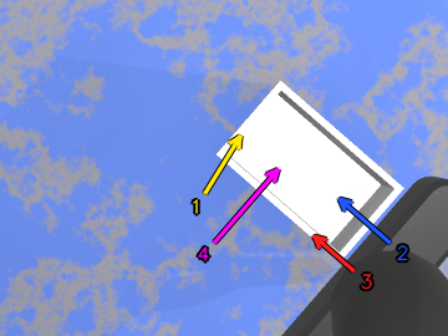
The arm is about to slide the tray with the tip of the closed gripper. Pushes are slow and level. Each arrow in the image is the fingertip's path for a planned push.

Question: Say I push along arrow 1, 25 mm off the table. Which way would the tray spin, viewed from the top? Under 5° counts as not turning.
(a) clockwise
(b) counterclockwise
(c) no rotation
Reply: a
